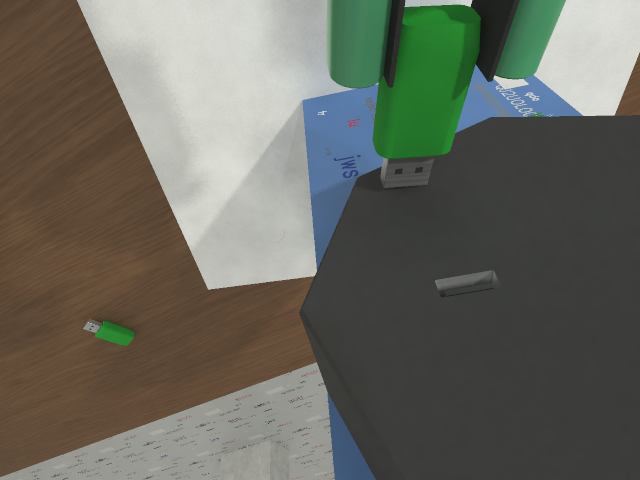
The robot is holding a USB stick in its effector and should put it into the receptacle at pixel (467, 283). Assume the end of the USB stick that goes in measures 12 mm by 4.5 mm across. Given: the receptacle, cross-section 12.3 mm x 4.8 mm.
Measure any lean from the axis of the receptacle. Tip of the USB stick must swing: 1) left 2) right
2

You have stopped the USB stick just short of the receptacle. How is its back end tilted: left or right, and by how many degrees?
Right, 11°

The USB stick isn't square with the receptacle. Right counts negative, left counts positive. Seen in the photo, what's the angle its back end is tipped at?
-11°

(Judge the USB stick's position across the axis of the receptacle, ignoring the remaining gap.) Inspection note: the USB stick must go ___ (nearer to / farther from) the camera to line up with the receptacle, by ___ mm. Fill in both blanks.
Nearer to, 34.4 mm

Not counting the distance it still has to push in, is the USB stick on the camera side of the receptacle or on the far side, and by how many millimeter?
On the far side, 34.4 mm.

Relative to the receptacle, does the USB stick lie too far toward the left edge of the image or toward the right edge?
It lies too far toward the left edge.

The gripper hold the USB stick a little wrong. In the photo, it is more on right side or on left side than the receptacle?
Left side

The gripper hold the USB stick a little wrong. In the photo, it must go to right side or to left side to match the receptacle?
Right side

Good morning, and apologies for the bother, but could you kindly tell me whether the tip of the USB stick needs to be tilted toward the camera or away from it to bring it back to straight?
Toward

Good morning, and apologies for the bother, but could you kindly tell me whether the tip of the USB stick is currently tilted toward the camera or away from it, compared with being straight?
Away
